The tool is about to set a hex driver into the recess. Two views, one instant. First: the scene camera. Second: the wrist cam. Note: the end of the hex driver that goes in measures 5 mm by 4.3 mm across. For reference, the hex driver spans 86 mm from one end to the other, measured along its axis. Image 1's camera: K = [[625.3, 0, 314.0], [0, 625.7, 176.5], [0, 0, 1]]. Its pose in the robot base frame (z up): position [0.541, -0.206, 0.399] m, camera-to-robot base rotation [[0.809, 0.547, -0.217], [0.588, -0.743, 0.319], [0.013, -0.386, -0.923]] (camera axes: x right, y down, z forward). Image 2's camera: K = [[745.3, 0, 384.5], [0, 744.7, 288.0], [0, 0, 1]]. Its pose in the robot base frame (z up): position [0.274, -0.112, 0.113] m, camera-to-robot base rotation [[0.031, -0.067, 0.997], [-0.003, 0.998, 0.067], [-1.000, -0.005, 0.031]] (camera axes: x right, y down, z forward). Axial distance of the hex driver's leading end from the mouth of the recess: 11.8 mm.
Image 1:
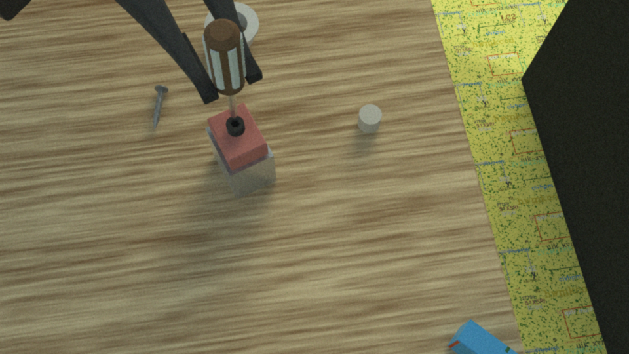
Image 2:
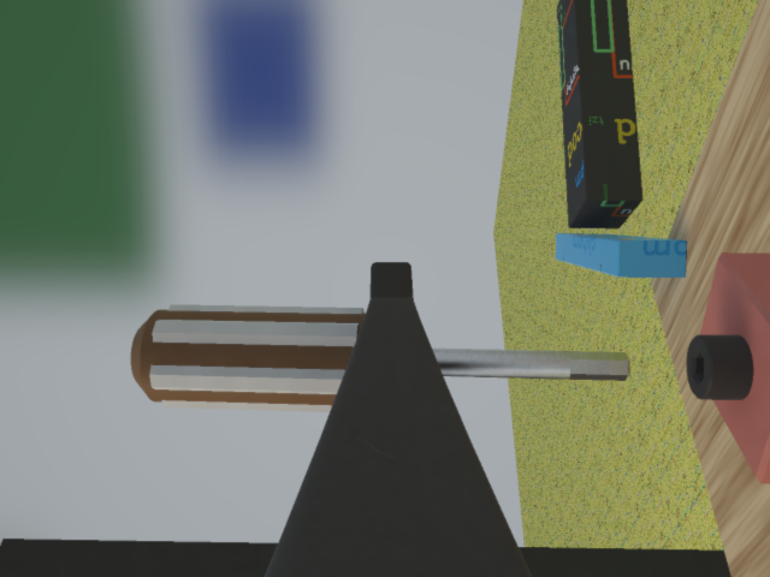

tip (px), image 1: (233, 114)
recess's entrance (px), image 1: (234, 123)
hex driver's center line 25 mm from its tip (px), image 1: (230, 94)
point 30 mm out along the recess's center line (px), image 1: (229, 98)
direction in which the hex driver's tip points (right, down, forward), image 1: [-0.06, 0.35, 0.94]
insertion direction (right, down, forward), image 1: [-0.01, 0.39, 0.92]
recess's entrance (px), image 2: (697, 367)
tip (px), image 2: (627, 366)
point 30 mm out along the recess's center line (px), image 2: (521, 365)
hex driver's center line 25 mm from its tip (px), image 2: (481, 363)
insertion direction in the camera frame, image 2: [1.00, 0.01, -0.03]
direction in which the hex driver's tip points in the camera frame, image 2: [1.00, 0.02, -0.09]
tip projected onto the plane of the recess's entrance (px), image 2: (696, 367)
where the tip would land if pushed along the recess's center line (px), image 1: (235, 123)
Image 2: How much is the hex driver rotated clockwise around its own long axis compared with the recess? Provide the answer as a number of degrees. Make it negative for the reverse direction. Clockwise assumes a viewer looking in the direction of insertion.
0
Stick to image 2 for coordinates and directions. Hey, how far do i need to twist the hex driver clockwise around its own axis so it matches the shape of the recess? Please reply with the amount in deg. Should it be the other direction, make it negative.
0
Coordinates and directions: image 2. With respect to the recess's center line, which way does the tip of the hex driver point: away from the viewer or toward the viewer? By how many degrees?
3° toward
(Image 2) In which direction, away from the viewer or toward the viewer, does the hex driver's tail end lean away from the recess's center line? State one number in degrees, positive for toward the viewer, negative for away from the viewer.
-3
